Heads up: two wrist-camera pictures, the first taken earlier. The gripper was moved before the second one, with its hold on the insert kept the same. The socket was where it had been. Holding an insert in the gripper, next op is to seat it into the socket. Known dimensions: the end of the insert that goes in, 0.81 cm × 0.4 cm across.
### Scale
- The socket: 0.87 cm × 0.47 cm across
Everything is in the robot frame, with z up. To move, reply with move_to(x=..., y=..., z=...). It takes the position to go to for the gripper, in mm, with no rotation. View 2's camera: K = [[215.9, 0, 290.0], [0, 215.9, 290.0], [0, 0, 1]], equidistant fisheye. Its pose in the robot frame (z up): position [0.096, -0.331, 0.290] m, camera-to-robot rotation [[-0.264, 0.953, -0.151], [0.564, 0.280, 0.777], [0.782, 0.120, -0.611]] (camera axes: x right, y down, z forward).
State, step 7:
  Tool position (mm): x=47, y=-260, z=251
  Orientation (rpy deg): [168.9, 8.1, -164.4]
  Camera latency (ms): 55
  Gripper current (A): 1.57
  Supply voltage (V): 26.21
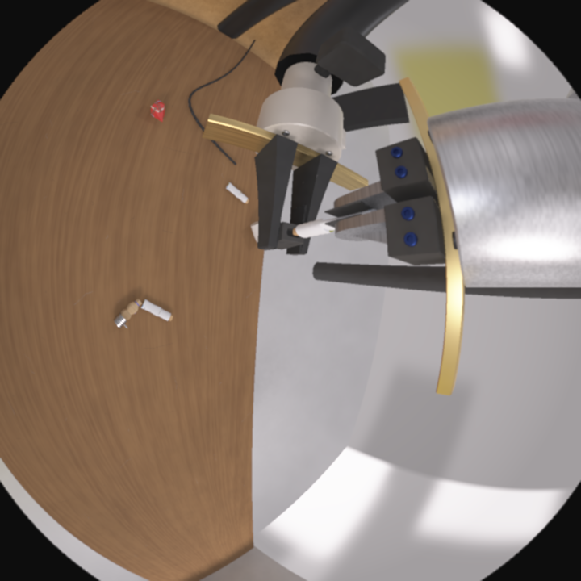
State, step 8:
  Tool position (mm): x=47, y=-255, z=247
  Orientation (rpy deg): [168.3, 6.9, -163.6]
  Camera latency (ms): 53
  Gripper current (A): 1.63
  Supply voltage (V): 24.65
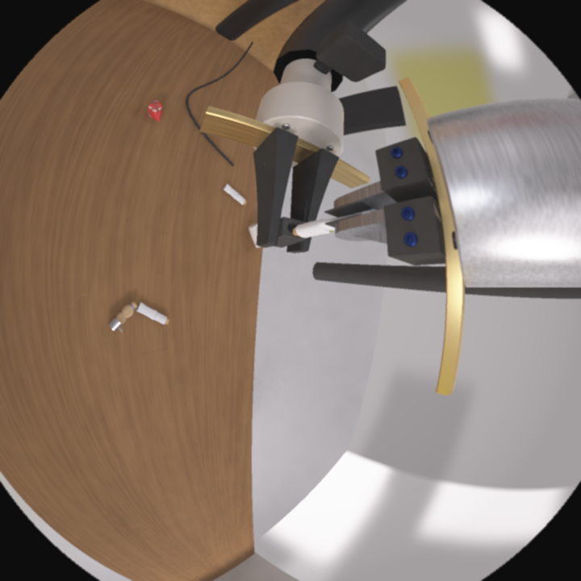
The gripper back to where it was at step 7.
move_to(x=47, y=-260, z=251)
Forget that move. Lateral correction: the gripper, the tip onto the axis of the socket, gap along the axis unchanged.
move_to(x=45, y=-257, z=246)
